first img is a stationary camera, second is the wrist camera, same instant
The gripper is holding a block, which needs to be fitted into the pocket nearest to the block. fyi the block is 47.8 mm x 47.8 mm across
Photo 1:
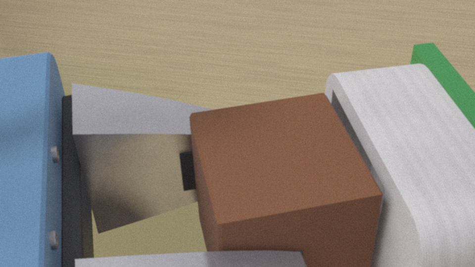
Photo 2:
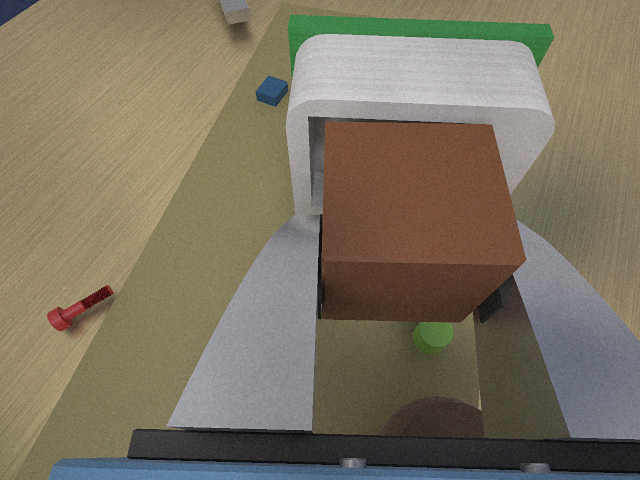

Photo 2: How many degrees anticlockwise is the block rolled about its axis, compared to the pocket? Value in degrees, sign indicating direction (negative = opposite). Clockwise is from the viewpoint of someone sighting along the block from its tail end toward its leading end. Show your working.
Across its leading end, its midline runs from (327, 171) to (462, 173)
Matched to the pocket, that would run from (327, 171) to (462, 173)
So it's rolled about 0°
=> 0
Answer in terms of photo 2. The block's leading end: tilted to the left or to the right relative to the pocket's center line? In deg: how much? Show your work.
Leading end at (394, 172)
30 mm back along its center line: (401, 250)
If it were straight, that would be at (397, 250)
The difference has a component of 3.7 px to the right
At about 3.35 px/mm, that's 3.7 / 3.35 = 1.1 mm
Its tail end leans asin(1.1 / 30) = 2° that way, so its leading end points to the left
=> left, 2°
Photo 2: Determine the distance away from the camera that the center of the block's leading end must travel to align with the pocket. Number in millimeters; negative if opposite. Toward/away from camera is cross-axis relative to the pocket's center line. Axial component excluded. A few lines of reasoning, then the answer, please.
Photo 2: leading end at (394, 172), pocket at (378, 171)
Photo 1: leading end at (345, 195), pocket at (348, 191)
Let g be the gap along the axis, d the offset away from photo 2's camera, and s the offset to the right in photo 2
s ≈ 5.5 mm
In photo 2 it looks 0.5 mm out along the axis: 0.77 g + 0.63 d - 0.02 s = 0.5
In photo 1 it looks 1.2 mm across the axis (down is positive): 0.8 d + 0.6 s = 1.2
Solving: g = 2.9 mm, d = -2.6 mm
=> 2.6
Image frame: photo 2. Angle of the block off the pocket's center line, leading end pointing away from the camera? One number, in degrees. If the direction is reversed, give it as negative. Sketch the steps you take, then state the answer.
If it were straight, the block would be seen about 51° from end-on
It's seen about 52° from end-on
Its tail end leans 52 - 51 = 1° further from the camera, so its leading end points nearer to the camera
=> -1
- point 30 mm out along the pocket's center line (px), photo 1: (258, 204)
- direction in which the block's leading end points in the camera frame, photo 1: [0.98, -0.16, 0.15]
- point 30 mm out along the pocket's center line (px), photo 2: (379, 246)
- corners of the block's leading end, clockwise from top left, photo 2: (328, 121), (487, 124), (443, 210), (326, 208)
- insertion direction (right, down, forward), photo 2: [0.06, -0.87, 0.49]
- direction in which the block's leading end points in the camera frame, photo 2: [0.02, -0.88, 0.48]
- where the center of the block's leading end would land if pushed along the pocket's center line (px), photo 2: (394, 166)
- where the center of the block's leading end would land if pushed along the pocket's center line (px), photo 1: (354, 194)
